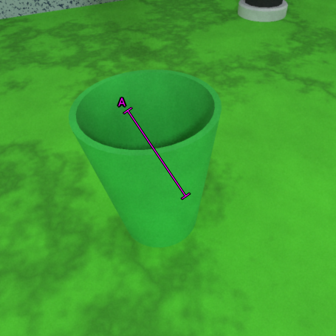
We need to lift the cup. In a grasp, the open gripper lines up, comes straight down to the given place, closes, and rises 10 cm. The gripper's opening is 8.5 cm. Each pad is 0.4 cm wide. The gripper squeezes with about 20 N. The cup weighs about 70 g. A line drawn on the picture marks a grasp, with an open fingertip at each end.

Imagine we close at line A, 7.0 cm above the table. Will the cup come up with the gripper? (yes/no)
yes
